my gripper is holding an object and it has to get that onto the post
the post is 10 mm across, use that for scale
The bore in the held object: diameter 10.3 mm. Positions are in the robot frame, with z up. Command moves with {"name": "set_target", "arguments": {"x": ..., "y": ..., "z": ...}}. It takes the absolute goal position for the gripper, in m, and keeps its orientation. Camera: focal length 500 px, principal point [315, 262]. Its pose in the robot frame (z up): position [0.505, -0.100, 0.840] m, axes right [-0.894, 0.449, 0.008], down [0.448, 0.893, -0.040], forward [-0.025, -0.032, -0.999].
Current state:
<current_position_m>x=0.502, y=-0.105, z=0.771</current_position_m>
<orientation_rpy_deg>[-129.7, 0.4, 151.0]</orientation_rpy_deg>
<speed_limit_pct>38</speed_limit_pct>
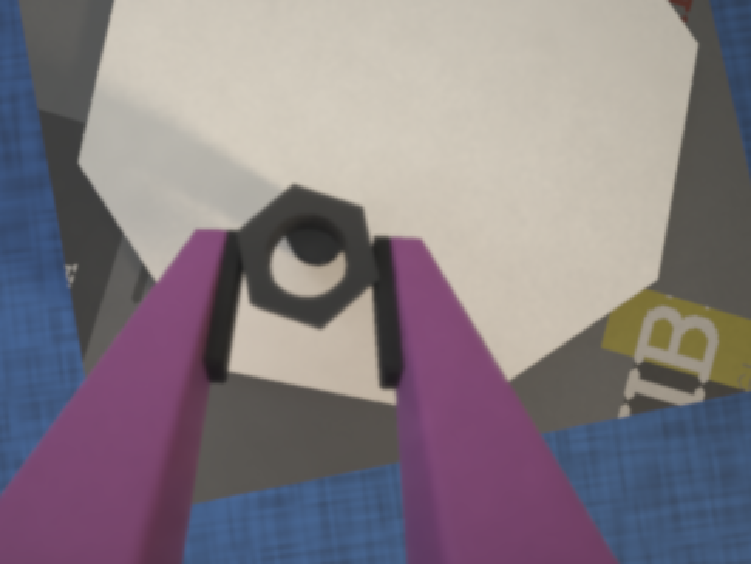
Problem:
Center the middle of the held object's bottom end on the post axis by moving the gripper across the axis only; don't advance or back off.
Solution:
{"name": "set_target", "arguments": {"x": 0.498, "y": -0.109, "z": 0.771}}

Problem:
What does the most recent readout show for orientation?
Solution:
[-129.7, 0.4, 151.0]
